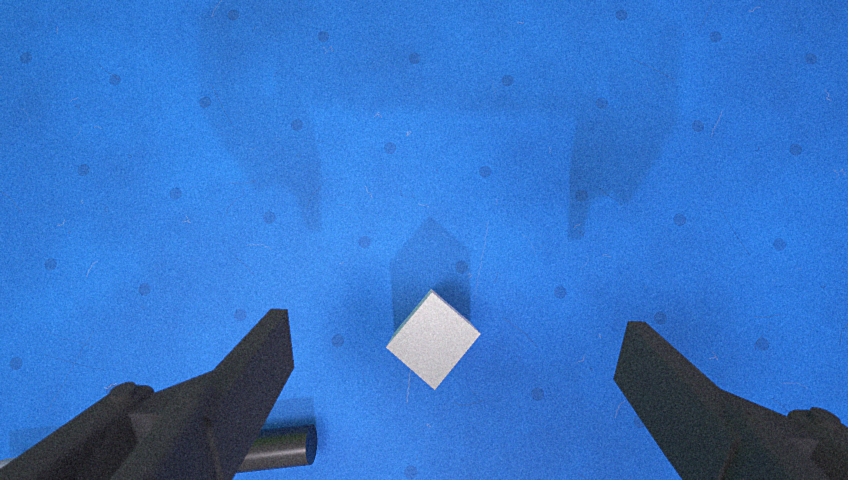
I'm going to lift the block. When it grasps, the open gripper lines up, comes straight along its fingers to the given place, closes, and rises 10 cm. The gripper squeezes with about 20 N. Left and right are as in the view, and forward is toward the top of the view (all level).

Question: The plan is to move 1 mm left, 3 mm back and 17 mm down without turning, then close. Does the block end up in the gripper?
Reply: No.

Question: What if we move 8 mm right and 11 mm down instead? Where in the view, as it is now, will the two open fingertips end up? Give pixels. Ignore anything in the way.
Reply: [324, 333] and [625, 344]

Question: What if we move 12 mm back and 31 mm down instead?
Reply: [318, 355] and [581, 364]
